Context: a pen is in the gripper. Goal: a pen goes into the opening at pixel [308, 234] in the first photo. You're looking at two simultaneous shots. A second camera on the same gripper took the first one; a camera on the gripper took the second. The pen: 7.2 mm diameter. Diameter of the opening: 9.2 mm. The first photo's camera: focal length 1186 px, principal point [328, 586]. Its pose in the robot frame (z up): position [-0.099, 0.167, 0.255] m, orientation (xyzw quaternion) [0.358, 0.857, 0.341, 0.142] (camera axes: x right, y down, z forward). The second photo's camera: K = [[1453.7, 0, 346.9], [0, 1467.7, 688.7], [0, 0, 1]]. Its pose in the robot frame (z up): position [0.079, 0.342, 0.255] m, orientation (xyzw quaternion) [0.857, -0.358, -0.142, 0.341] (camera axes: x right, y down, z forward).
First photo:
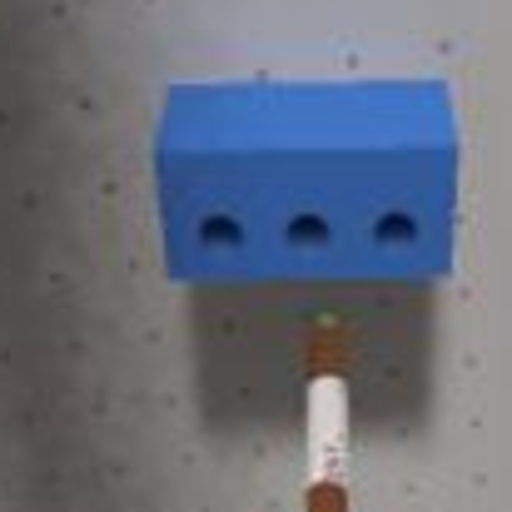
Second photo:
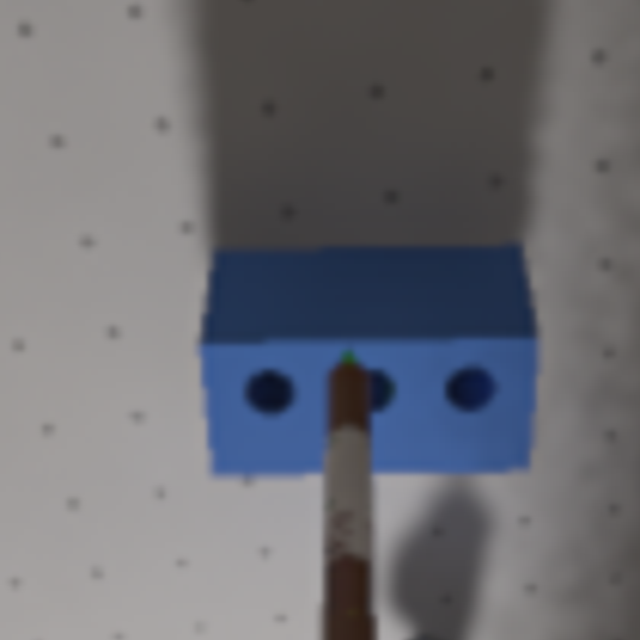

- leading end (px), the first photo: [327, 315]
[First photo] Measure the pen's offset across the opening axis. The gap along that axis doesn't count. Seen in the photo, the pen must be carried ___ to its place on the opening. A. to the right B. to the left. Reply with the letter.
B
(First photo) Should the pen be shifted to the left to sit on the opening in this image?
Yes
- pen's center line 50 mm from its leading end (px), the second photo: [348, 538]
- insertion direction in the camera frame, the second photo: [0.00, -0.69, 0.73]
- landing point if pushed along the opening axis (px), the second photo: [348, 323]
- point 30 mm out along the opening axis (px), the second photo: [372, 492]
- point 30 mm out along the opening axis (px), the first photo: [306, 312]
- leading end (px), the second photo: [348, 350]
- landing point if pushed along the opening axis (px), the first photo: [327, 293]
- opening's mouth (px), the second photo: [370, 391]
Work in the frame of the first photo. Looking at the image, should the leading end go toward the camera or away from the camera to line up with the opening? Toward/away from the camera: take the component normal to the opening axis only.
toward
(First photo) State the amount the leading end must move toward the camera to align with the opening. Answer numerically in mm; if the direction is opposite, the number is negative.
+13.0
